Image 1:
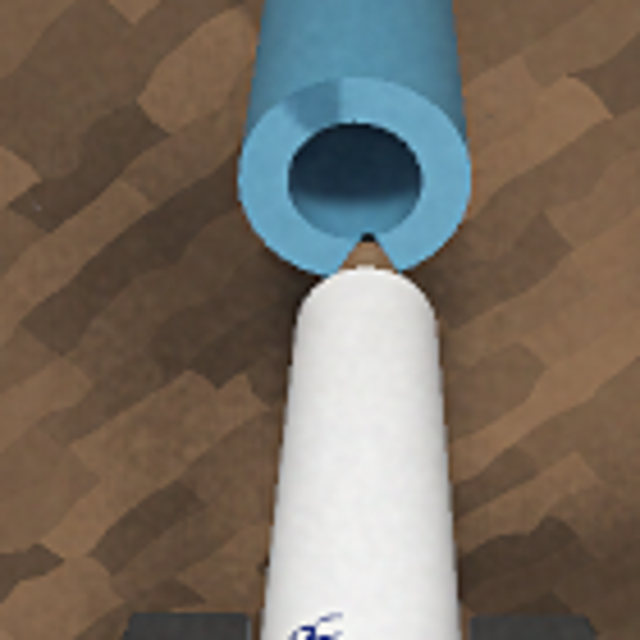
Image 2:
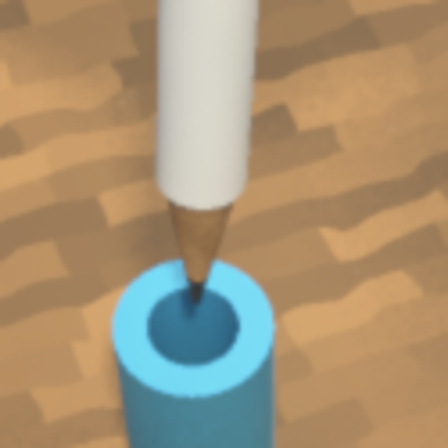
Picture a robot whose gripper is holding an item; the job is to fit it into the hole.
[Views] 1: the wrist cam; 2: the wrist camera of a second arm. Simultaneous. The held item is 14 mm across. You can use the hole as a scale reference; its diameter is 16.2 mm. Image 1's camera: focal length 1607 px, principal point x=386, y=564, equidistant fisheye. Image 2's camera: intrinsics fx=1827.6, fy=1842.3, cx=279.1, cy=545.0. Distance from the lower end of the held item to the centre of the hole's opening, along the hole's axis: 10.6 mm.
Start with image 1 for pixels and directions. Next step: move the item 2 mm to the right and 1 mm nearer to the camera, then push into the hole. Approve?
Not yet. That move goes the wrong way. Tilt the item's rear end 10.8 degrees further from the camera, pivoting on its leading end. Move the item 2 mm to the left and 1 mm nearer to the camera. Then guide it straight in.
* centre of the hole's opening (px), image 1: x=354, y=182
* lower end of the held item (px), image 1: x=368, y=238
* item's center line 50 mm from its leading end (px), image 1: x=364, y=437
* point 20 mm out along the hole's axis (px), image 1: x=353, y=270
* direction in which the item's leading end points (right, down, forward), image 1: [0.00, -0.53, 0.85]
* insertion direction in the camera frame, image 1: [-0.01, -0.68, 0.74]
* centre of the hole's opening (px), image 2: x=193, y=326
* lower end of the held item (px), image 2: x=196, y=301
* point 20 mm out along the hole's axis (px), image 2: x=188, y=259
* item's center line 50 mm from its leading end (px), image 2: x=206, y=60
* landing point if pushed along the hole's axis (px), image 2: x=198, y=336
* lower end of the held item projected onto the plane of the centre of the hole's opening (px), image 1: x=368, y=192
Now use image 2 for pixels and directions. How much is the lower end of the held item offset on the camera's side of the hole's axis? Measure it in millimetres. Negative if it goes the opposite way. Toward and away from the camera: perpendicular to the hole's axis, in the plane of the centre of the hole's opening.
+2
